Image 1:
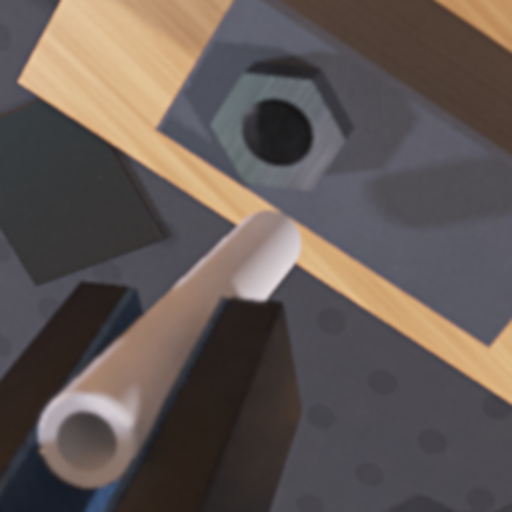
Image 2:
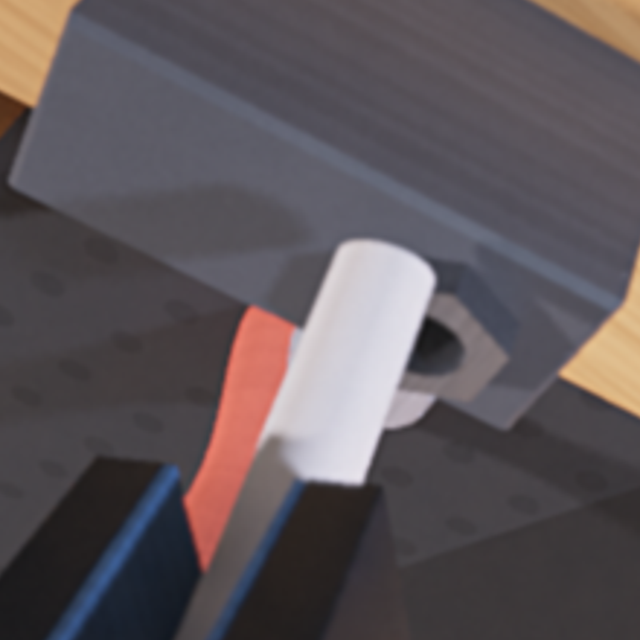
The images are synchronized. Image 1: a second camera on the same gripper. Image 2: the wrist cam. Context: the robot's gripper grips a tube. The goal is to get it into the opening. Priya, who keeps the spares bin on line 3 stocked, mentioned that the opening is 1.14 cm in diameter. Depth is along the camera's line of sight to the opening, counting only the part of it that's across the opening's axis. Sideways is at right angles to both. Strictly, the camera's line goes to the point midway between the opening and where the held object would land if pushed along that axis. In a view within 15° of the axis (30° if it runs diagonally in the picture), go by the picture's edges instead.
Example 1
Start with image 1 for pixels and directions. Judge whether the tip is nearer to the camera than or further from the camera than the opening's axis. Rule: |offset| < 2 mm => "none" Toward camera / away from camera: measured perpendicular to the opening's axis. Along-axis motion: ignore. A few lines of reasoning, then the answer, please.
Image 1: tip at [268, 241], opening at [277, 132]
Image 2: tip at [385, 267], opening at [416, 343]
Let g be the gap along the axis, d the offset away from image 1's camera, and s the offset to the right in image 1
s ≈ 8.5 mm
In image 1 it looks 13.5 mm out along the axis: 0.55 g + 0.84 d - 0.04 s = 13.5
In image 2 it looks -5.8 mm out along the axis: 0.83 g - 0.55 d - 0.1 s = -5.8
Solving: g = 3.5 mm, d = 14.2 mm
So: further
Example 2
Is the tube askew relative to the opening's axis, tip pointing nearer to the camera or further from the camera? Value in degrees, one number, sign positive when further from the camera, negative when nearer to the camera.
11
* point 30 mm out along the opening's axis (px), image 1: [189, 243]
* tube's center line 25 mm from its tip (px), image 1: [202, 314]
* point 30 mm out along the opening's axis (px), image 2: [307, 600]
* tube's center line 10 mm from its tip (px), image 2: [350, 358]
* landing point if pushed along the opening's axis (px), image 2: [398, 241]
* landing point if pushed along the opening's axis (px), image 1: [277, 229]
